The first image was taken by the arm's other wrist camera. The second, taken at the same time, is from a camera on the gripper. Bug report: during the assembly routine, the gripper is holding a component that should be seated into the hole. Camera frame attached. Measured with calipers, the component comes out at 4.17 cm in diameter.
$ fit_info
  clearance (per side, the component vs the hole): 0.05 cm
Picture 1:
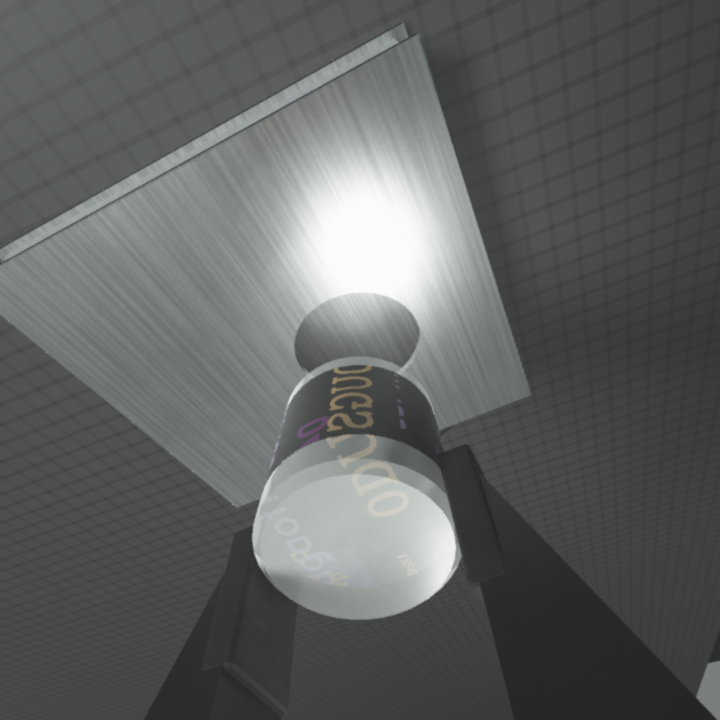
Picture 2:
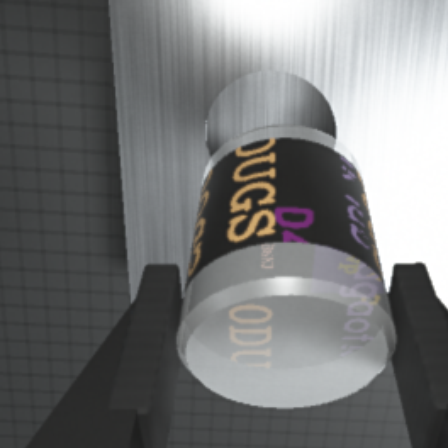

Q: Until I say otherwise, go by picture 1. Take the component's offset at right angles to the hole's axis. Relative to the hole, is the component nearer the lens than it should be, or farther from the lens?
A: Nearer
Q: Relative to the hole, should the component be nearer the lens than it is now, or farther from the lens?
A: Farther
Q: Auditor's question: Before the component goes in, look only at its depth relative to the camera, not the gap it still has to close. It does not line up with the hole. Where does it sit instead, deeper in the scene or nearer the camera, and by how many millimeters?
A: Nearer the camera, 1.0 mm
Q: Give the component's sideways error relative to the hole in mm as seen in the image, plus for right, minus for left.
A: -3.3 mm
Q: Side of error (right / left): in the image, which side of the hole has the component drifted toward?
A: Left
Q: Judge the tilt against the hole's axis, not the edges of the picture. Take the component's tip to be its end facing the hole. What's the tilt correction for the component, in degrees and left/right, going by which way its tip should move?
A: 4.9° left
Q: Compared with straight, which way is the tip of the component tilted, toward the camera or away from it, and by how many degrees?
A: Away from the camera, 16.9°
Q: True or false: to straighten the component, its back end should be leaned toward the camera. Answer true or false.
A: false
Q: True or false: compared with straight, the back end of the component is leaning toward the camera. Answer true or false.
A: true
